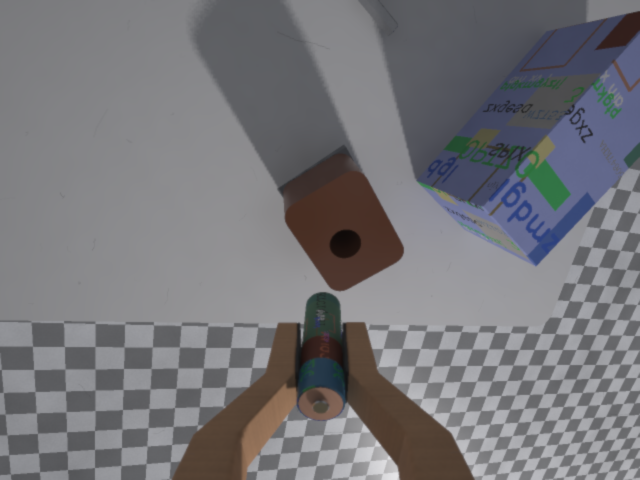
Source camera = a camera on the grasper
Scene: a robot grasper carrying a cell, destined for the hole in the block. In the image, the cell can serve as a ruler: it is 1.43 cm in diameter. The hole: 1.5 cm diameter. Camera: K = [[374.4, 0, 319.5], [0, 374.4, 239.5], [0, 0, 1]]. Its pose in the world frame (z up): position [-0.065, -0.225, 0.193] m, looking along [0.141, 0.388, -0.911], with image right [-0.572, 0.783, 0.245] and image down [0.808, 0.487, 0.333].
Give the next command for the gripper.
Swing the cell's rear end 6.8° right and 2.8° away from the camera, pivoting on its tip. Move the cell 16.7 mm right and 10.6 mm towards the camera. Then slide it straight in.

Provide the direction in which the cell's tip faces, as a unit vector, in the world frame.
[-0.21, 0.17, -0.96]

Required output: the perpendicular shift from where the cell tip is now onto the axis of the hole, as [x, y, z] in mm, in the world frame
[-19.5, 1.9, 3.1]

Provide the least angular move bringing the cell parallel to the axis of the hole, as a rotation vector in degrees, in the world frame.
[-6, -4, 1]

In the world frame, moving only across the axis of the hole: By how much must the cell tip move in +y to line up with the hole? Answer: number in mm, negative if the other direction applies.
1.9

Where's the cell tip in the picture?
(323, 306)

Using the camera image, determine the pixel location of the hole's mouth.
(345, 244)

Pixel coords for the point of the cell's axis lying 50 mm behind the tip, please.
(320, 404)

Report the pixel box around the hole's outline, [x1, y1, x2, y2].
[329, 229, 361, 258]

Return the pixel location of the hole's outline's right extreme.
(360, 239)

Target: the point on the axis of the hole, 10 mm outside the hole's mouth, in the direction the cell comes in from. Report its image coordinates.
(349, 253)

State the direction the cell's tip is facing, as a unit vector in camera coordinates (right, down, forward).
[0.02, -0.41, 0.91]

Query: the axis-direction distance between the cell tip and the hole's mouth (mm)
27.7 mm

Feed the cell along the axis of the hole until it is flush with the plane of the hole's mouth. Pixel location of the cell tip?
(316, 272)

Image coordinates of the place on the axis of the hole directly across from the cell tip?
(356, 273)

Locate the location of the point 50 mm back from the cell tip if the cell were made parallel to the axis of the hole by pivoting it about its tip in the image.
(342, 405)
